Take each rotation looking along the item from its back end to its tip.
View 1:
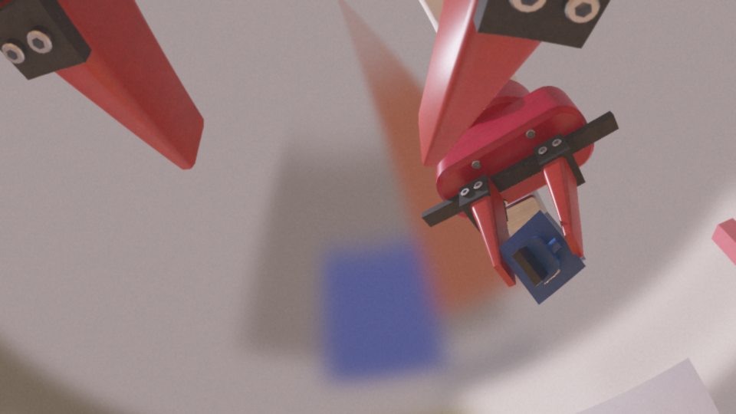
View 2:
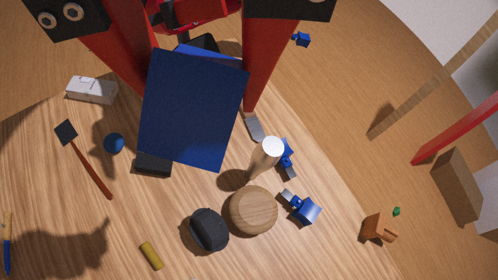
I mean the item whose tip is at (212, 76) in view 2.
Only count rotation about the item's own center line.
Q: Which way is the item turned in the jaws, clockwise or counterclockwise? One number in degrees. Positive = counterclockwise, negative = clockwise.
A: -17

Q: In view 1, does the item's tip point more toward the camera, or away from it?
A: toward

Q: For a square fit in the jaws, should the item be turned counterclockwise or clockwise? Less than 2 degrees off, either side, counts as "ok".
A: counterclockwise
